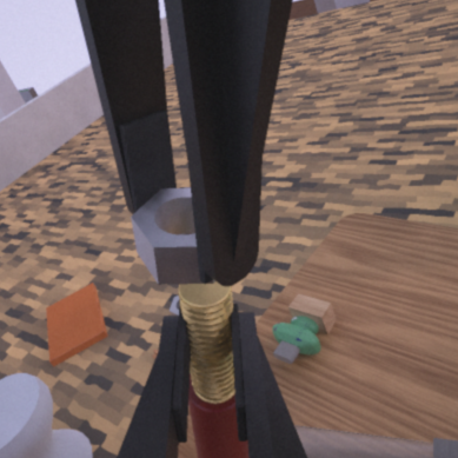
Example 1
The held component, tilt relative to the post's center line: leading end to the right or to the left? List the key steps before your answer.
Leading end at [187, 251]
10 mm back along its center line: [185, 225]
If it were straight, that would be at [184, 224]
The difference has a component of 1.3 px to the right
At about 3.6 px/mm, that's 1.3 / 3.6 = 0.4 mm
Its back end leans asin(0.4 / 10) = 2° that way, so its leading end points to the left
Answer: left
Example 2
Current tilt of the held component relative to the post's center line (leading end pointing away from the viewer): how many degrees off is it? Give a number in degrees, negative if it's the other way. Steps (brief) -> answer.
If it were straight, the held component would be seen about 51° from end-on
It's seen about 47° from end-on
Its back end leans 51 - 47 = 4° toward the viewer, so its leading end points away from the viewer
Answer: 4
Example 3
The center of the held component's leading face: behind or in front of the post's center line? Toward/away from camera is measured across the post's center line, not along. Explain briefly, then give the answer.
Leading end at [187, 251], post at [204, 286]
Gap along the axis ≈ 9.2 mm
Pushed straight on, it lands at [190, 275]
Its miss has a component of 12.3 px away from the viewer
Scale that way ≈ 2.36 px/mm
Offset = 12.3 / 2.36 = 5.2 mm
Answer: behind
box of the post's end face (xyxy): [179, 269, 229, 304]
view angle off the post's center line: 46 degrees
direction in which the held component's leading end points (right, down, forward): [0.06, 0.82, 0.57]
